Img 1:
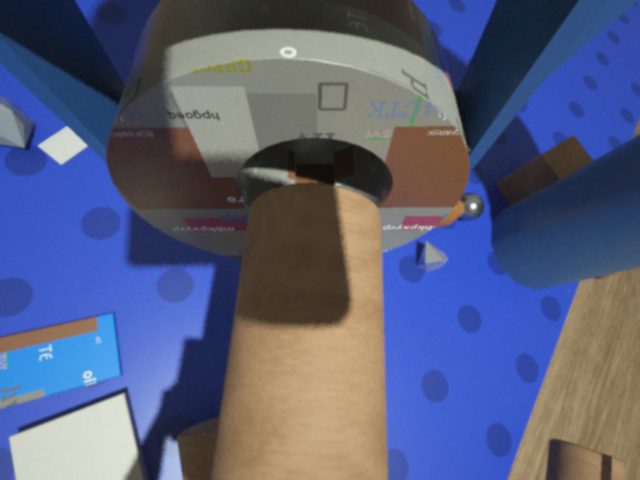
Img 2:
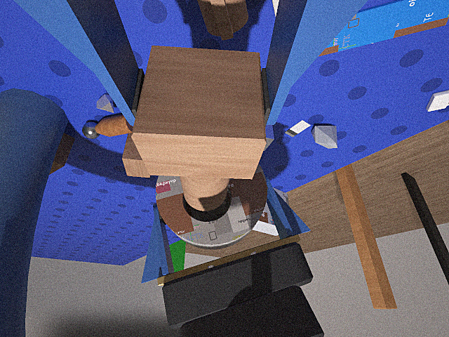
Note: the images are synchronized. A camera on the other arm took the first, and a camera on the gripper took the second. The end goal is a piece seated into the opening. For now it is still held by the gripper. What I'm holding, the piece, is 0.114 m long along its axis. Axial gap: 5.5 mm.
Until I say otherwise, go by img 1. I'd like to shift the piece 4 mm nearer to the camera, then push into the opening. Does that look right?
No. Swing the piece's rear end 3° to the right, pivoting on its tip. Twist it 17° anticlockwise, as seen from its rear end. Then make that move, and push it straight in.
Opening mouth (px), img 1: (314, 190)
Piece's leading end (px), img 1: (315, 215)
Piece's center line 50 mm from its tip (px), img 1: (303, 420)
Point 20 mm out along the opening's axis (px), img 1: (315, 259)
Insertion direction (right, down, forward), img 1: [-0.01, -0.90, 0.43]
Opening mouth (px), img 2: (207, 197)
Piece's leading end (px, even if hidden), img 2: (205, 190)
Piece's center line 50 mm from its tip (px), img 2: (204, 161)
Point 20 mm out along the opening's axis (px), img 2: (205, 189)
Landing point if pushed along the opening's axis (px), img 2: (205, 192)
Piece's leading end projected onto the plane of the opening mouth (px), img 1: (315, 198)
